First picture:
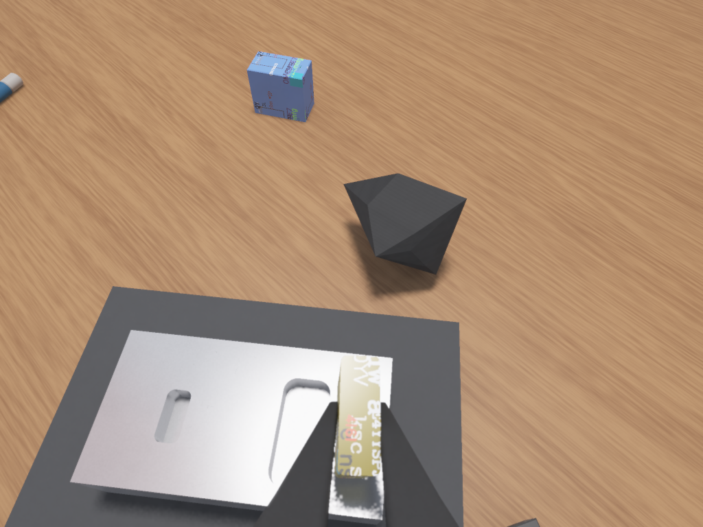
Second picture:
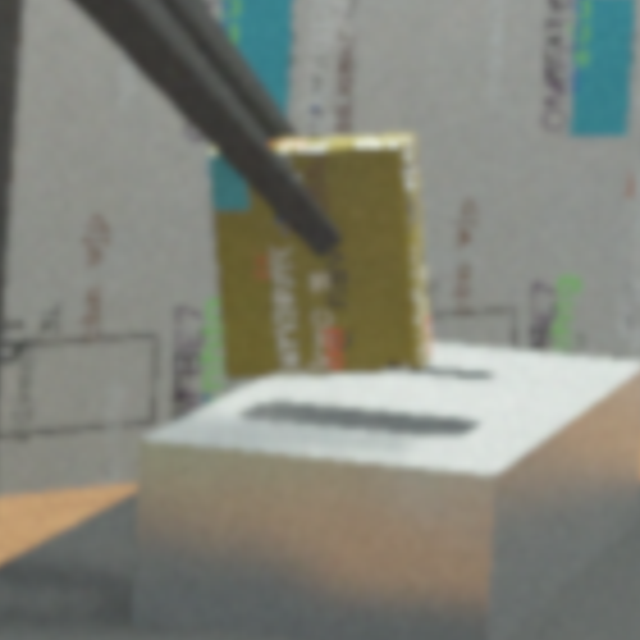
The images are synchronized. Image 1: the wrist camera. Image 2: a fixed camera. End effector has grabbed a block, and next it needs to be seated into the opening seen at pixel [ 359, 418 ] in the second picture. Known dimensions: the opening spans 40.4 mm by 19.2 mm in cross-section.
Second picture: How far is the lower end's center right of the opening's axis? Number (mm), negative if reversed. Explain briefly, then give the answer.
Lower end at (329, 368), opening at (359, 418)
Gap along the axis ≈ 11.9 mm
Pushed straight in, it lands at (326, 439)
Its miss has a component of 32.7 px left
Scale that way ≈ 6.0 px/mm
Offset = 32.7 / 6.0 = 5.4 mm
=> -5.4
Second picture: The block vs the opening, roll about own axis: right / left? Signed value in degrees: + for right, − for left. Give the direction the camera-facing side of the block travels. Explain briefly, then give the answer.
Across its lower end, its midline runs from (231, 372) to (428, 365)
Matched to the opening, that would run from (233, 370) to (426, 367)
So it's rolled about 5° right
=> 5
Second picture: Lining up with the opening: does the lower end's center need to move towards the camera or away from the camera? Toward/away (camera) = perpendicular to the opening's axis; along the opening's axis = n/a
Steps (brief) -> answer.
The second picture: lower end at (329, 368), opening at (359, 418)
The first picture: lower end at (352, 427), opening at (300, 430)
Let g be the gap along the axis, d the offset away from the second picture's camera, and s the offset to the right in the second picture
s ≈ -5.4 mm
In the second picture it looks 8.0 mm out along the axis: 0.98 g + 0.19 d = 8.0
In the first picture it looks 17.5 mm across the axis (right is positive): -0.98 d + 0.18 s = 17.5
Solving: g = 11.8 mm, d = -18.8 mm
=> Away
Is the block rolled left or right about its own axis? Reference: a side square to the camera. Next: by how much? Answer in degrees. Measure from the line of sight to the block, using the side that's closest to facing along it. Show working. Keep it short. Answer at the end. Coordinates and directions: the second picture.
Across its lower end, its midline runs from (231, 372) to (428, 365)
Square to the camera, that would run from (227, 377) to (429, 360)
So it's rolled about 14° left
=> Left, 14 degrees
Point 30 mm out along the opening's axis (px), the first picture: (293, 408)
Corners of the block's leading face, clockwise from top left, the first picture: (337, 380), (368, 381), (368, 478), (334, 477)
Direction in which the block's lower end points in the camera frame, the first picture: [-0.06, 0.44, 0.90]
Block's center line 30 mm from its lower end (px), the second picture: (315, 189)
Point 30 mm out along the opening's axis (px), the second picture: (368, 245)
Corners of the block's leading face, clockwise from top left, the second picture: (222, 380), (240, 365), (435, 357), (421, 372)
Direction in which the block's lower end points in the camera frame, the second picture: [0.06, 0.99, 0.13]
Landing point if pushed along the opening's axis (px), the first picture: (351, 435)
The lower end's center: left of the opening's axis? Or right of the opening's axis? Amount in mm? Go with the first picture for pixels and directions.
Right, 19.6 mm
